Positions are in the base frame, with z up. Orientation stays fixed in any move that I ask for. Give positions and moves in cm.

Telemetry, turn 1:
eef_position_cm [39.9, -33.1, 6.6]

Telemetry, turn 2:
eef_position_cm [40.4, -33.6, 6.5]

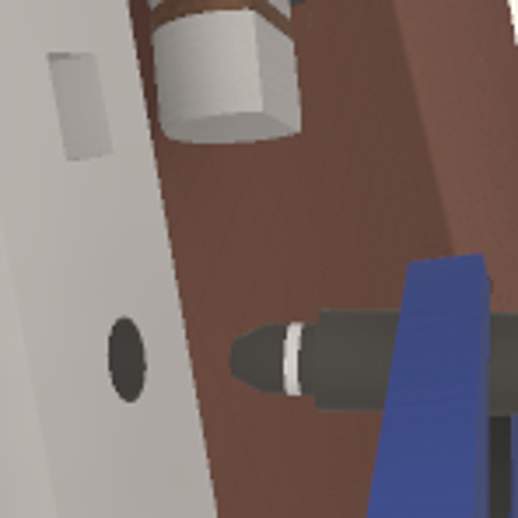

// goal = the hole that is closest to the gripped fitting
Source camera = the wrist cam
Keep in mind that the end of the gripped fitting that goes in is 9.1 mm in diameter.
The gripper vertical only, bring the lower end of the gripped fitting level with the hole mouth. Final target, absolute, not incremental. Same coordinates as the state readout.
[40.4, -33.6, 5.3]
